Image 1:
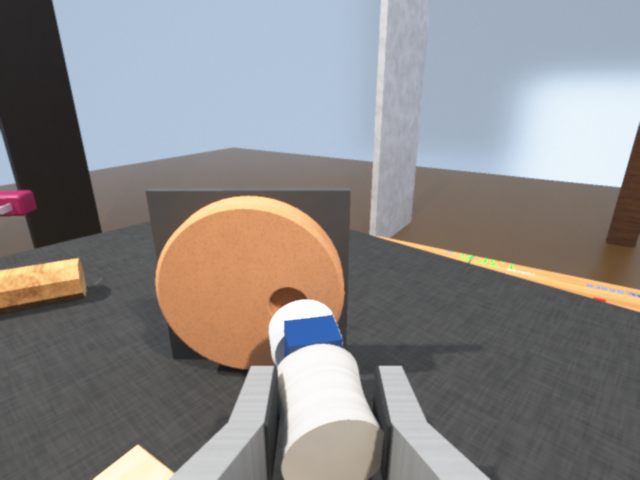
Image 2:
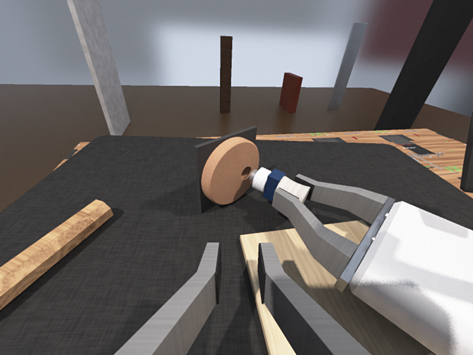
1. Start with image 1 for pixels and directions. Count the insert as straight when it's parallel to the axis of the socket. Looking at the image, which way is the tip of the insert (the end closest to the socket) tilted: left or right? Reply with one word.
left

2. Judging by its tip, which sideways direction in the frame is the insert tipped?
Left

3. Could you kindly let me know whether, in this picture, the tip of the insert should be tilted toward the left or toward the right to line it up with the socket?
The tip should be tilted toward the right.

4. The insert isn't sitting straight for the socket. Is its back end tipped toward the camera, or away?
Away

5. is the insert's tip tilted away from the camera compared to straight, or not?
no

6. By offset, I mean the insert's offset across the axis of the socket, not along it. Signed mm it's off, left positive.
-5 mm

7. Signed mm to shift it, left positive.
5 mm

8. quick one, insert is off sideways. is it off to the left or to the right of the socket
to the right

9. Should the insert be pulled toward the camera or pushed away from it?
pulled
